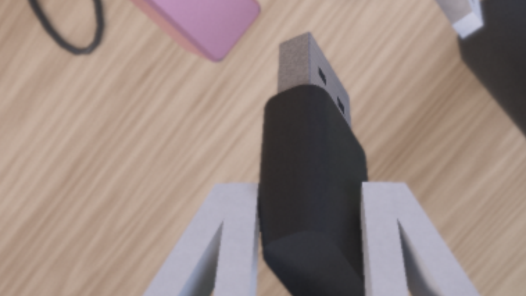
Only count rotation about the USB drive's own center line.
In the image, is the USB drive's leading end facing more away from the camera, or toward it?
Away
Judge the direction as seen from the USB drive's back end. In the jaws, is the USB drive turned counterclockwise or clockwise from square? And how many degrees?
27 degrees counterclockwise
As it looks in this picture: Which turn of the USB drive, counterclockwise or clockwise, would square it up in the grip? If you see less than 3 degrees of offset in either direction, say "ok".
Clockwise
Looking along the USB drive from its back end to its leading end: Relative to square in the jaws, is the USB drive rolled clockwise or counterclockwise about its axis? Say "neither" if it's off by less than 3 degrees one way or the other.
Counterclockwise
